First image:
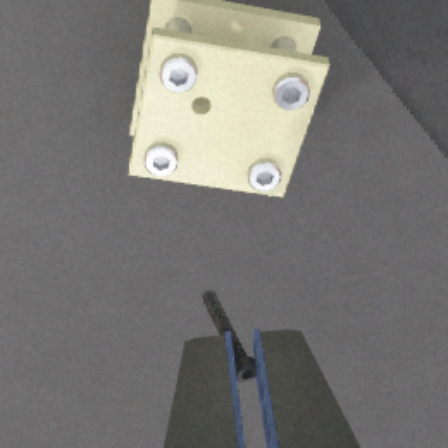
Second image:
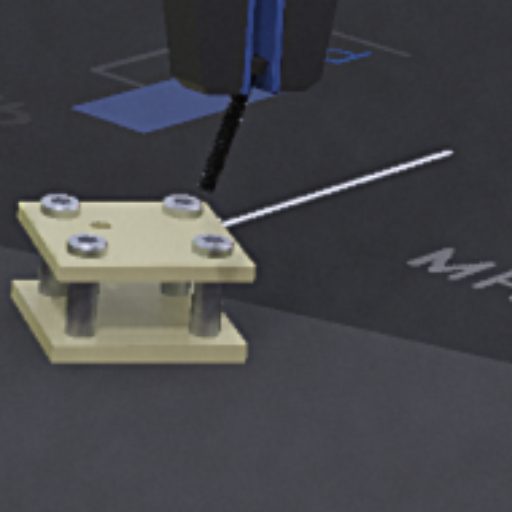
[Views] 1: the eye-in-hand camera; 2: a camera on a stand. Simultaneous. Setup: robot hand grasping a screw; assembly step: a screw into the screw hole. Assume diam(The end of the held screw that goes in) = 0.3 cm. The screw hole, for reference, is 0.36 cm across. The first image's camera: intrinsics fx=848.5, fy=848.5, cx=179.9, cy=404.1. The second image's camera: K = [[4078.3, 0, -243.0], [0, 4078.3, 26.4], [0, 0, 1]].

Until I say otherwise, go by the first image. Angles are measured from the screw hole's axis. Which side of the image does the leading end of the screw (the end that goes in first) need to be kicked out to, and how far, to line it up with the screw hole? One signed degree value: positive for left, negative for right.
-17°
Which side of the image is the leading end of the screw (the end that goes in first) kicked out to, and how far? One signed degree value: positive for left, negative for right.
17°
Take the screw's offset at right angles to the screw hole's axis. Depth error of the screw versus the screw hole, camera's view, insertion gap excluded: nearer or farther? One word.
farther
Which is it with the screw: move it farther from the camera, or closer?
Move it closer to the camera, 31 mm.
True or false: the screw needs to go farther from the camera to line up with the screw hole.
False
